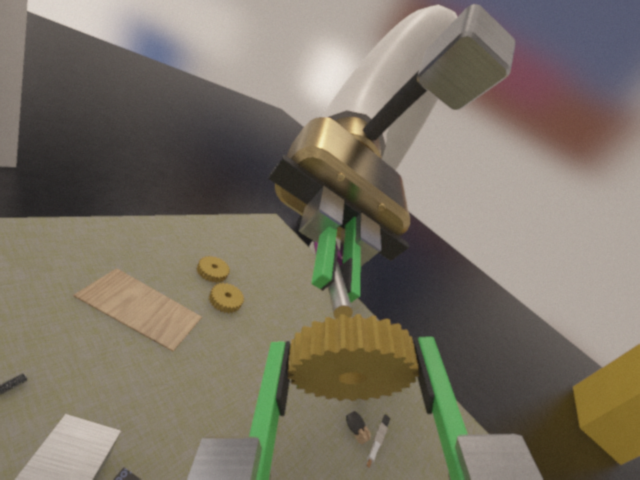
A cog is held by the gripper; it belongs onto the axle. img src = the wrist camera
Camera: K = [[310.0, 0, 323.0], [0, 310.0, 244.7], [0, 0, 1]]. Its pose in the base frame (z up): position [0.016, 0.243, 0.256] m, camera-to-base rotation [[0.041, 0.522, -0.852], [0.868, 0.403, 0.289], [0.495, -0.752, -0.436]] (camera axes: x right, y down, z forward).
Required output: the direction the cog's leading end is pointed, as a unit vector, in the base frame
[-0.97, -0.07, 0.23]
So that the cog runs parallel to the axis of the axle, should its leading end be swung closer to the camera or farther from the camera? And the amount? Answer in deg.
Farther, 18 degrees
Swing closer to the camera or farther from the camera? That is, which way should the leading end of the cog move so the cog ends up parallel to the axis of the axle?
Farther
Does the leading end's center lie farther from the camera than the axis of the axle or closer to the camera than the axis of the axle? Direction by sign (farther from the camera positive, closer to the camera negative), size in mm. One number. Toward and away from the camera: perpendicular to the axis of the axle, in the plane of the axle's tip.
1.6
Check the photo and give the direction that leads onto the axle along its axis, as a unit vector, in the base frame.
[-0.99, 0.00, -0.13]
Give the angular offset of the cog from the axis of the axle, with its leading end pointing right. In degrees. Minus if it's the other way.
11
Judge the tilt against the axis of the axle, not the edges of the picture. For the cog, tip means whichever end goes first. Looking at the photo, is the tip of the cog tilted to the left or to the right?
To the right.
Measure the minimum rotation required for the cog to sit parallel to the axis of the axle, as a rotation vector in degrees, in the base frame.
[1, -20, -4]
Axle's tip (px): [343, 313]
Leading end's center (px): [351, 347]
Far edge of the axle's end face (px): [345, 320]
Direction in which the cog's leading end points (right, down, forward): [0.01, -0.71, 0.71]
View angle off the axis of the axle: 39 degrees
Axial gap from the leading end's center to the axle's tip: 19.0 mm
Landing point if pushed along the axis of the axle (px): [343, 316]
